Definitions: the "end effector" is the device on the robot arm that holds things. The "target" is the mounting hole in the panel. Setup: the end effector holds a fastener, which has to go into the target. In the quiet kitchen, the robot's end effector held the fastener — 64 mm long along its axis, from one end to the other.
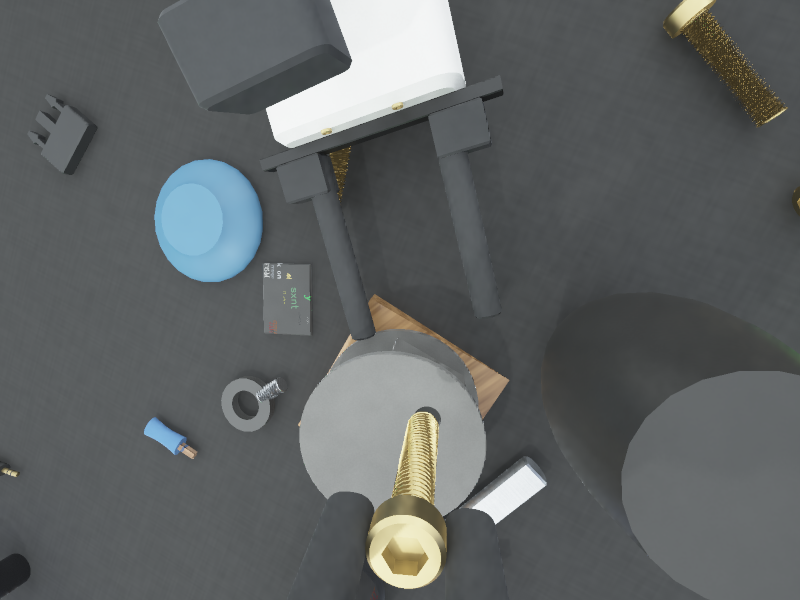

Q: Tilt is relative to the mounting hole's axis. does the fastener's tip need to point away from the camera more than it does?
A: no
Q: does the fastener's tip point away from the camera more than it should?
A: yes
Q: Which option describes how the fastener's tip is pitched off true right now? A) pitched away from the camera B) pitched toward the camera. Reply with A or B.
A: A
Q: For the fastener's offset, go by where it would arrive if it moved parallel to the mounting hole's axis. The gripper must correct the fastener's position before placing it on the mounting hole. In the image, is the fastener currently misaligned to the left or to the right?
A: To the left
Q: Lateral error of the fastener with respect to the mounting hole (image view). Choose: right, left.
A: Left
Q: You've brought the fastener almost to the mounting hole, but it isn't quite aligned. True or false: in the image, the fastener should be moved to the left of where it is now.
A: False
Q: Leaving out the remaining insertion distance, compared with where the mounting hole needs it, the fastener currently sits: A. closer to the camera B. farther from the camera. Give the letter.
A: A
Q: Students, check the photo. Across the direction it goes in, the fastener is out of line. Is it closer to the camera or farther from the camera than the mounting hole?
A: Closer
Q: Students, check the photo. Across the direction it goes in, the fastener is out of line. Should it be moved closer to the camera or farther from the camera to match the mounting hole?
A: Farther
